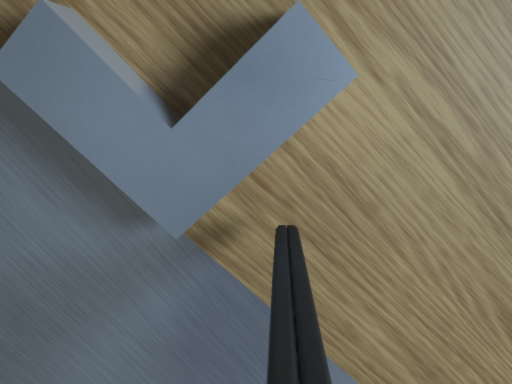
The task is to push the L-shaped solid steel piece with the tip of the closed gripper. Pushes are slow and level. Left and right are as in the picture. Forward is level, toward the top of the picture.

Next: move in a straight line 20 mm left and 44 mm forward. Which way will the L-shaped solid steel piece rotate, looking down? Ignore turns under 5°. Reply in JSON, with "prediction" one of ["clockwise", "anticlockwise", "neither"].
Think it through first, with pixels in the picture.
The push goes from (286, 228) to (226, 103).
In the picture, it goes mostly up.
The center of mass is at (180, 117).
The push's line passes right of the center of mass.
Pushing up, right of the center of mass, turns it counterclockwise.
Answer: {"prediction": "anticlockwise"}

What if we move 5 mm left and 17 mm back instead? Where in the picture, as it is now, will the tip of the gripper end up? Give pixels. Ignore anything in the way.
(270, 268)

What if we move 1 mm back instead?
(286, 231)

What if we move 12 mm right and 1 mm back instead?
(318, 230)

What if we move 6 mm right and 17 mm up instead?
(308, 251)

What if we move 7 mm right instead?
(305, 228)
